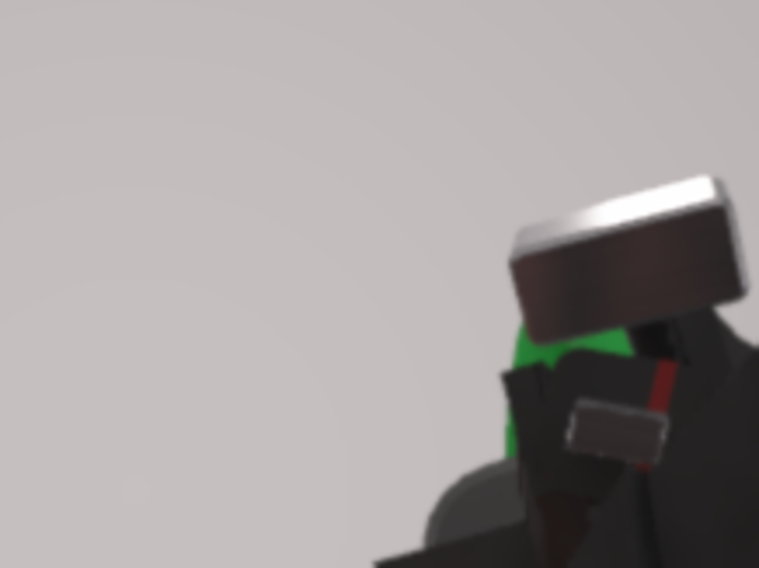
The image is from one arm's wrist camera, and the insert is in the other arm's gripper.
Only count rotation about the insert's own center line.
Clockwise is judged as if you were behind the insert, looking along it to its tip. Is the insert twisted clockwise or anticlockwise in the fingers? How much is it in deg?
29 degrees anticlockwise

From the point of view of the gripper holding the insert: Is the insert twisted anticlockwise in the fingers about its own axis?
Yes

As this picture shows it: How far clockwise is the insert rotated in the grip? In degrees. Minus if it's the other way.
29
